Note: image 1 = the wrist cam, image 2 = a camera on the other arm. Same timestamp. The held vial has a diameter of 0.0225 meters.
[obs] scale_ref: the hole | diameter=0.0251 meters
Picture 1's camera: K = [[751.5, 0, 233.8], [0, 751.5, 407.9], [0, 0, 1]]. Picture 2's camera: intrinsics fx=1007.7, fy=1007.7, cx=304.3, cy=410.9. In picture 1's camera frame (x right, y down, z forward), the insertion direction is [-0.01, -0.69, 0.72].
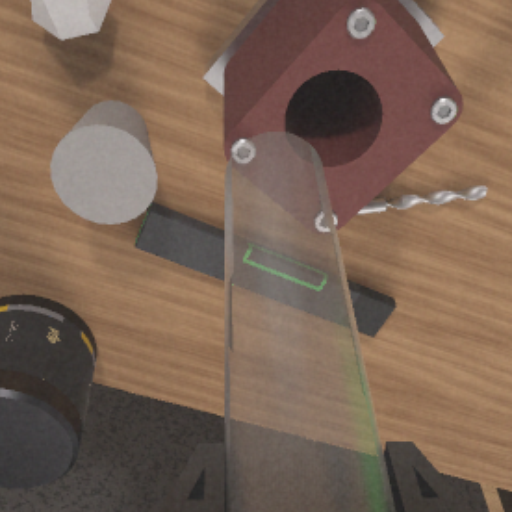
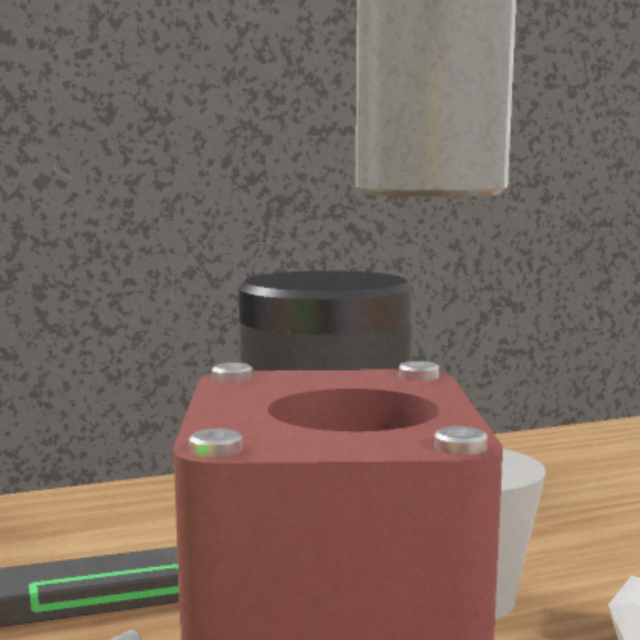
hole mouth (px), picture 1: (333, 120)
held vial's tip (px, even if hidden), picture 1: (273, 178)
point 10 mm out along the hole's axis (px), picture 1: (337, 137)
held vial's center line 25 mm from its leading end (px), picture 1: (280, 235)
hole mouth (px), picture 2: (353, 408)
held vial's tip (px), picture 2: (430, 193)
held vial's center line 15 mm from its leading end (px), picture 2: (433, 88)
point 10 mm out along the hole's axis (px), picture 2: (353, 341)
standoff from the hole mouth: 30.2 mm
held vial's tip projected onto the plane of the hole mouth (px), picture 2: (425, 389)
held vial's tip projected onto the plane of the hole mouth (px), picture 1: (268, 123)
